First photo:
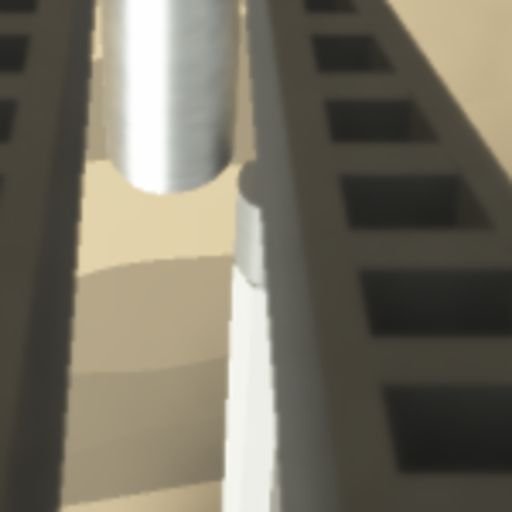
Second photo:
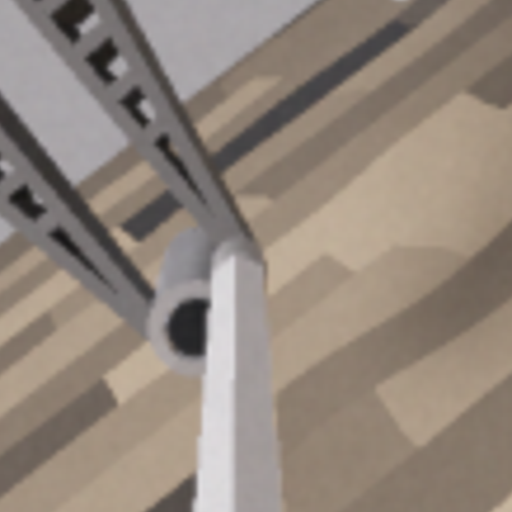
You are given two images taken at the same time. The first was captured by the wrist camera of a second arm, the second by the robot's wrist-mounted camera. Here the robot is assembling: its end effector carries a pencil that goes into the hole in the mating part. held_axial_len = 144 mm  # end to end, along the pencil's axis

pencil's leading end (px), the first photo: (273, 176)
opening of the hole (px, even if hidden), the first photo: (170, 140)
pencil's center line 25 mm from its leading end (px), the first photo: (263, 320)
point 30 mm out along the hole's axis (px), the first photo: (170, 312)
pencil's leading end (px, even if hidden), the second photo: (239, 263)
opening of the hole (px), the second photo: (196, 329)
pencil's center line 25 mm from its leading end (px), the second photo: (239, 298)
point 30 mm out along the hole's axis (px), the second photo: (191, 379)
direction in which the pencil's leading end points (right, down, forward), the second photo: [0.02, -0.27, 0.96]
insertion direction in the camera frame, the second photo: [0.02, -0.27, 0.96]
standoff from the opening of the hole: 1.6 mm
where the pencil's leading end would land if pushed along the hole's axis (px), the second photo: (239, 261)
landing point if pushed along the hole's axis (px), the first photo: (274, 166)

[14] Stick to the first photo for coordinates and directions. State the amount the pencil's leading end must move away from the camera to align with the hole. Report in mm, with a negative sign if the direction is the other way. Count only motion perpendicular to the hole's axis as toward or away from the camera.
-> +2.8

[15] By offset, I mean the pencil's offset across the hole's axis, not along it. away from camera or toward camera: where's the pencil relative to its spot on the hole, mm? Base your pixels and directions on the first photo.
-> toward camera, 2.8 mm

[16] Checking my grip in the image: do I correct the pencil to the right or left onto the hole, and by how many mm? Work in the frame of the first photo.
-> Left, 10.8 mm

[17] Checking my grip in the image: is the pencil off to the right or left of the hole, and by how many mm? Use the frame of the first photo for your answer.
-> Right, 10.8 mm

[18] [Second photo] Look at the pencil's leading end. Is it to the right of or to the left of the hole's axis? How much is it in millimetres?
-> 6.0 mm right

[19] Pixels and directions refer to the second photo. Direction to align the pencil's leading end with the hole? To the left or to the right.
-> left
